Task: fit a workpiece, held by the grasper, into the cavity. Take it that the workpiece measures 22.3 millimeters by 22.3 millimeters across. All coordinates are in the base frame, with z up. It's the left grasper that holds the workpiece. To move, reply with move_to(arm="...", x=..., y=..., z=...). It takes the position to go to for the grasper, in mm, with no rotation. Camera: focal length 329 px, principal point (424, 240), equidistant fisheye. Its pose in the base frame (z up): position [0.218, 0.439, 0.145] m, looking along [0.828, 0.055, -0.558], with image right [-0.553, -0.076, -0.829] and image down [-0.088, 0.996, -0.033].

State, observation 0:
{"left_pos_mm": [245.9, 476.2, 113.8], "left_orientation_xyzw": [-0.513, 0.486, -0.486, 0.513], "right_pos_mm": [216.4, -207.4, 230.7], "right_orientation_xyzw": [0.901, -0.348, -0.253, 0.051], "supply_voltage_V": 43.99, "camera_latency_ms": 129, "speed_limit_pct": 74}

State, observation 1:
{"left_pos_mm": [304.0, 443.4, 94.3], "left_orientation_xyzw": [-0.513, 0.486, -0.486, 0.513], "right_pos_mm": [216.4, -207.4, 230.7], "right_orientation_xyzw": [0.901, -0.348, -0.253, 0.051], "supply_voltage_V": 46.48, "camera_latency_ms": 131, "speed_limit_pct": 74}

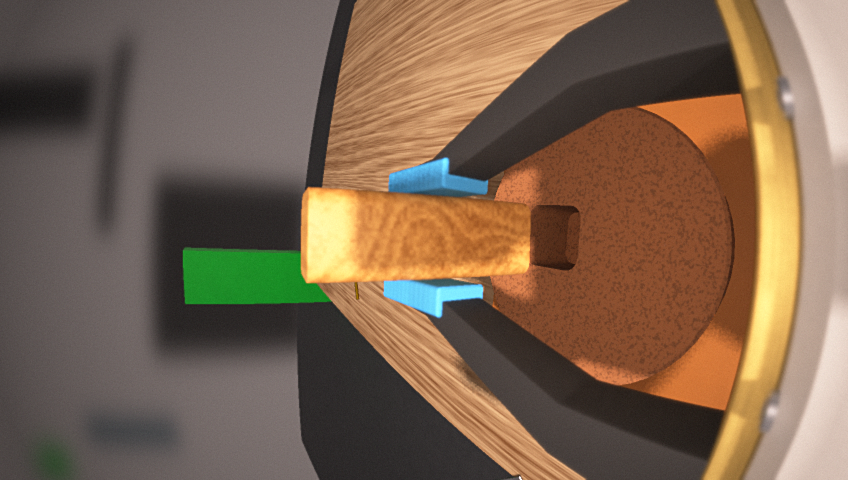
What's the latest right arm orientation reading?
[0.901, -0.348, -0.253, 0.051]
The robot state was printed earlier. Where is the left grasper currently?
[304.0, 443.4, 94.3]
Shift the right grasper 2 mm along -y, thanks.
move_to(arm="right", x=216.4, y=-209.4, z=230.7)
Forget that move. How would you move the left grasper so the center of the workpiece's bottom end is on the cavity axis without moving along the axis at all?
move_to(arm="left", x=303.8, y=441.8, z=94.3)
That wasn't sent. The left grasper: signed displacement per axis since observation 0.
[58.1, -32.8, -19.5]
